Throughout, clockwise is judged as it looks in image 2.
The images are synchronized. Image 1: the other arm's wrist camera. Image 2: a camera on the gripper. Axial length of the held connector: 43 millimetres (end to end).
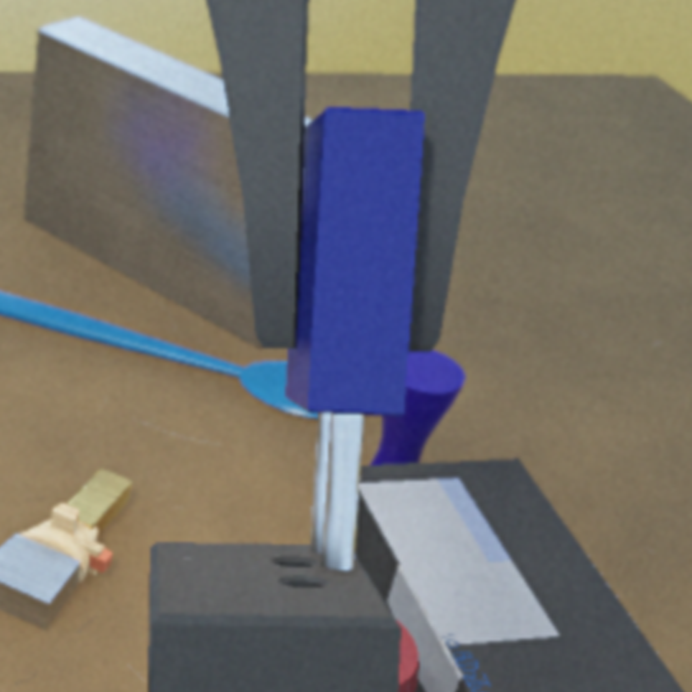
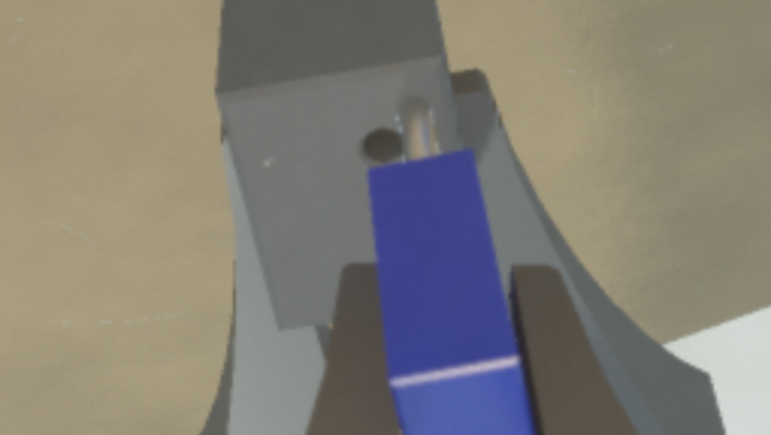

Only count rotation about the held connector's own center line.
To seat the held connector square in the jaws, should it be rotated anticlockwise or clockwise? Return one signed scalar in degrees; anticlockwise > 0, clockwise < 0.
-13
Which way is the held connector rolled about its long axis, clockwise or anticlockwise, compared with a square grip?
Anticlockwise
